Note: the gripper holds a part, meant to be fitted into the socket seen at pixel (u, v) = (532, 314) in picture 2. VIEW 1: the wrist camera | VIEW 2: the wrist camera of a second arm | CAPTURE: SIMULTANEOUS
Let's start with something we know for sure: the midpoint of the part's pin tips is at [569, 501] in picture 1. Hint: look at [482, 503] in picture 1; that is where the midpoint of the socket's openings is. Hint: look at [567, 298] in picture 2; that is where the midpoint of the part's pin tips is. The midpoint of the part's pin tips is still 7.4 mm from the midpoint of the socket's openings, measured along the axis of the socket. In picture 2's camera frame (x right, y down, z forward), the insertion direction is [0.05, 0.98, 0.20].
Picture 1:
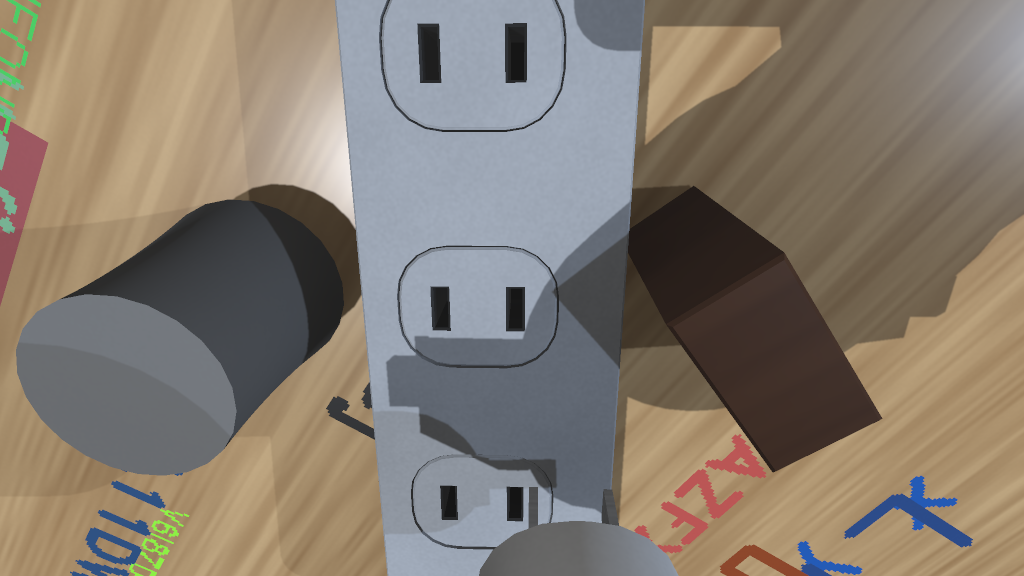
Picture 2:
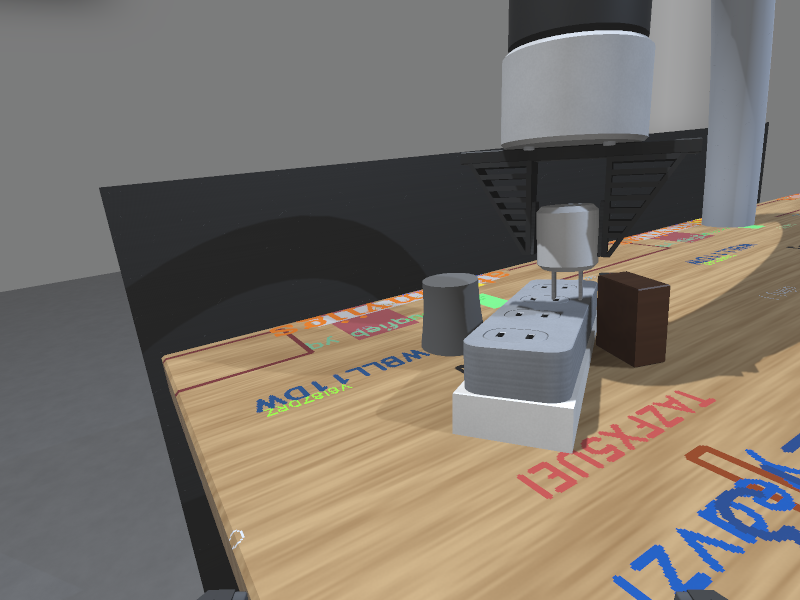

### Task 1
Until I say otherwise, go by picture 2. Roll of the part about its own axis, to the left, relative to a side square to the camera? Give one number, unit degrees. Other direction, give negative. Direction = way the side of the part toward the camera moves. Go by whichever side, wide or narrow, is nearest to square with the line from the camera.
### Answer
7
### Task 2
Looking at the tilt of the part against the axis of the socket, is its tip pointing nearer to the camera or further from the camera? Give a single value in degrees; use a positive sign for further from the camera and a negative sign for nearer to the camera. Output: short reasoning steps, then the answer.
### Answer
If it were straight, the part would be seen about 78° from end-on
It's seen about 76° from end-on
Its rear end leans 78 - 76 = 2° nearer to the camera, so its tip points further from the camera
Answer: 2
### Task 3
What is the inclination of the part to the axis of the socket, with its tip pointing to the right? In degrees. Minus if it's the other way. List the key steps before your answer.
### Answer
Tip at [567, 298]
30 mm back along its center line: [567, 239]
If it were straight, that would be at [568, 238]
The difference has a component of 1.6 px to the left
At about 2.16 px/mm, that's 1.6 / 2.16 = 0.7 mm
Its rear end leans asin(0.7 / 30) = 1° that way, so its tip points to the right
Answer: 1
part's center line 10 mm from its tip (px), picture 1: [573, 547]
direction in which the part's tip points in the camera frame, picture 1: [0.04, -0.35, 0.94]
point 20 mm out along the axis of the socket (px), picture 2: [532, 275]
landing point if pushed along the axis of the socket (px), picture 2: [567, 313]
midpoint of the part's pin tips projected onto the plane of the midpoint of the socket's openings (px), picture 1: [566, 473]
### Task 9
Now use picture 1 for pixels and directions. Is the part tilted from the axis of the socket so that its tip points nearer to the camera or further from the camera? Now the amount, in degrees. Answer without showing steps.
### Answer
nearer, 3°
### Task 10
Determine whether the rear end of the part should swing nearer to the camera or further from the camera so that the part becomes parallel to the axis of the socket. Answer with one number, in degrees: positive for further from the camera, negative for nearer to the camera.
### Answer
-3
